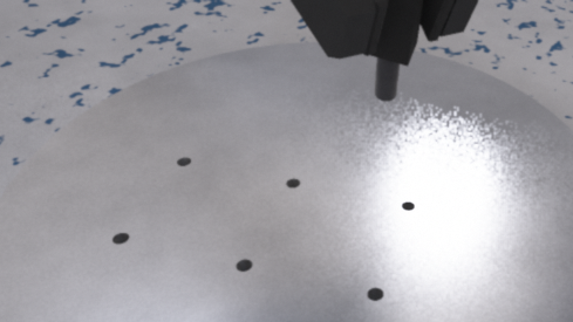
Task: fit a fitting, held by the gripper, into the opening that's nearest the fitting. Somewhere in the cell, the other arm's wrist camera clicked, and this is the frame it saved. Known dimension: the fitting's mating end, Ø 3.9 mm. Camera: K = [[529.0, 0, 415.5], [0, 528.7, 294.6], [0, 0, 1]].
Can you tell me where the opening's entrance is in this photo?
(375, 294)
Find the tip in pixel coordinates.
(385, 93)
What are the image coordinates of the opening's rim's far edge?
(375, 287)
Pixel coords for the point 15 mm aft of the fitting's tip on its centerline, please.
(392, 16)
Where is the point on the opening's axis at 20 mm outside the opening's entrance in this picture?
(373, 241)
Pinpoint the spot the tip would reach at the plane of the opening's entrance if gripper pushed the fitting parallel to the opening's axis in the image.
(386, 297)
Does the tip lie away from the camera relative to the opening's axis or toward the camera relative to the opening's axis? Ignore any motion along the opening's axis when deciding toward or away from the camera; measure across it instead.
Toward
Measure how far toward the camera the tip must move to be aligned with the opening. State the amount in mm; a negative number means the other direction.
-1.1
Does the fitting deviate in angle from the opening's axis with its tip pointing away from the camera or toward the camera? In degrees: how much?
Away, 11.9°
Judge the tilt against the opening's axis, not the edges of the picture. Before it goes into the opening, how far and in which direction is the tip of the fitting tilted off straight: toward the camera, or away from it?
11.9° away from the camera
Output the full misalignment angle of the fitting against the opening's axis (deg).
12.6°
